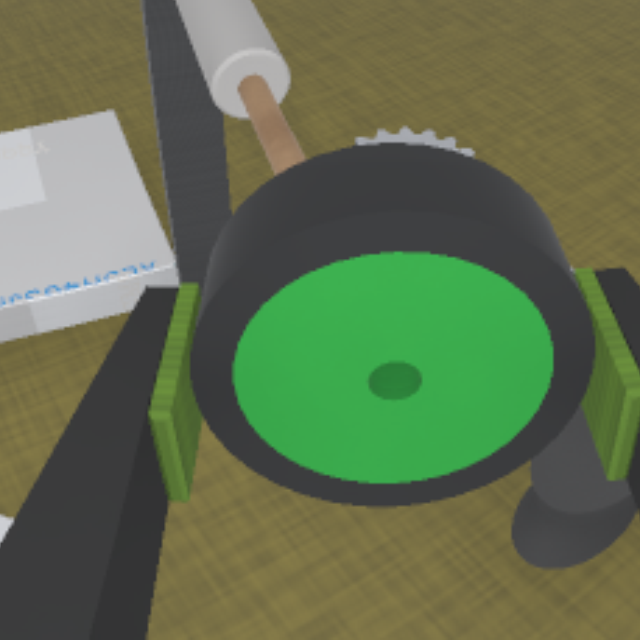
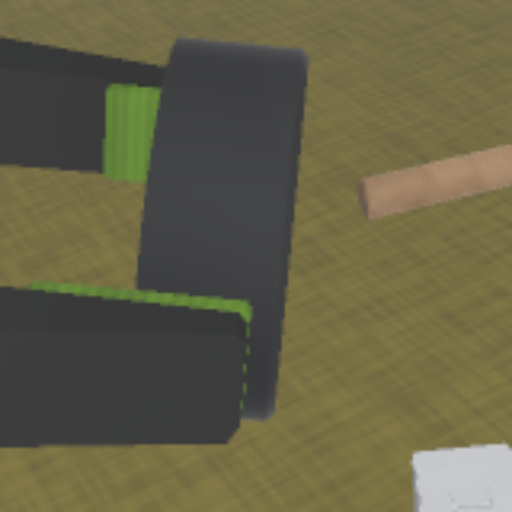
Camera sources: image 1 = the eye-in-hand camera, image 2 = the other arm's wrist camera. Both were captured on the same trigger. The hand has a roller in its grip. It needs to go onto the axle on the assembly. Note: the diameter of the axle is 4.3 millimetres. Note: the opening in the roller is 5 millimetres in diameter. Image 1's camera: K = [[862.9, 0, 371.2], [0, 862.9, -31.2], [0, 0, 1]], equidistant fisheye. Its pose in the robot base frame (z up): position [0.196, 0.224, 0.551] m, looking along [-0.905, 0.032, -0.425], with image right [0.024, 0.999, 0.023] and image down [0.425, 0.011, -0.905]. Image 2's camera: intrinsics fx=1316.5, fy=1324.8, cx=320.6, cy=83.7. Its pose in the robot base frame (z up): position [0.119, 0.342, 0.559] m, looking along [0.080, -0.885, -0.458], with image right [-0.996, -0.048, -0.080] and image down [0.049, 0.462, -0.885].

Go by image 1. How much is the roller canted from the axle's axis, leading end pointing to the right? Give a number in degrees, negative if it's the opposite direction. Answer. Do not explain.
+14
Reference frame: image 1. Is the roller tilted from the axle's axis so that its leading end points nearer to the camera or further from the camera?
further
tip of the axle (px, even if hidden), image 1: [332, 250]
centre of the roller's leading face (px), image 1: [386, 297]
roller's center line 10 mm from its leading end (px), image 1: [392, 358]
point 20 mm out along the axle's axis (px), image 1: [401, 383]
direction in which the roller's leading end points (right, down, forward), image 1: [-0.04, -0.26, 0.96]
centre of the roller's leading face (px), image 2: [291, 232]
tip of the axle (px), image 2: [362, 199]
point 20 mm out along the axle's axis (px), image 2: [178, 242]
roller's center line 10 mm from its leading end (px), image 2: [194, 223]
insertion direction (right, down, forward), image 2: [0.95, -0.20, 0.22]
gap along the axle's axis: 8.7 mm
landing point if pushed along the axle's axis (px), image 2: [371, 213]
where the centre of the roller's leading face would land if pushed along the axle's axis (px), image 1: [357, 244]
